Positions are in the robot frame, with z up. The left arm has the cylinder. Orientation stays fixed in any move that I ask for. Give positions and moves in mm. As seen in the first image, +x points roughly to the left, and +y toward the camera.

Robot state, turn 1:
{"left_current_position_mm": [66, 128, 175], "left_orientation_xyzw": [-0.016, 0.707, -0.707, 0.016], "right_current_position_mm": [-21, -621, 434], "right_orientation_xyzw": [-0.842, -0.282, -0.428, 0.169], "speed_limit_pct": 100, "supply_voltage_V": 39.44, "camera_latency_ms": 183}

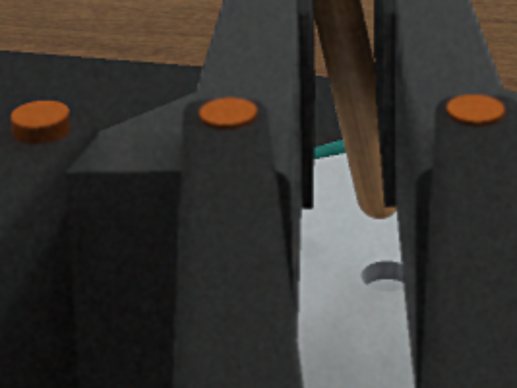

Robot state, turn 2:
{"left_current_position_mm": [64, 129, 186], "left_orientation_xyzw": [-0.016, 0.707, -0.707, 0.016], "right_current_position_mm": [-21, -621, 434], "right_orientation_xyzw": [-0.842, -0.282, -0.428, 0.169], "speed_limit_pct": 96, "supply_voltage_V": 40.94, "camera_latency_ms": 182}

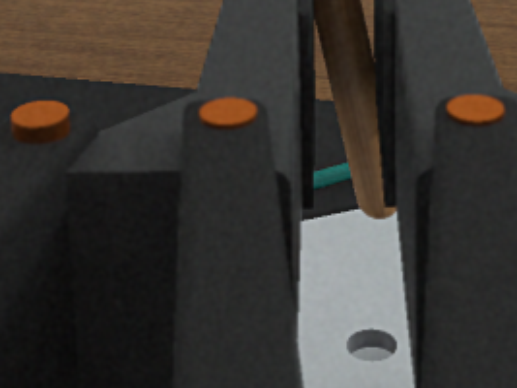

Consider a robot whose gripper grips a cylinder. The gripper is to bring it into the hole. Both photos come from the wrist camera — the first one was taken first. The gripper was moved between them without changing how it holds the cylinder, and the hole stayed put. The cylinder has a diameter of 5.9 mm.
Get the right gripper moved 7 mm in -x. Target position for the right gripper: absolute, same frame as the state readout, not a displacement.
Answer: [-28, -621, 434]
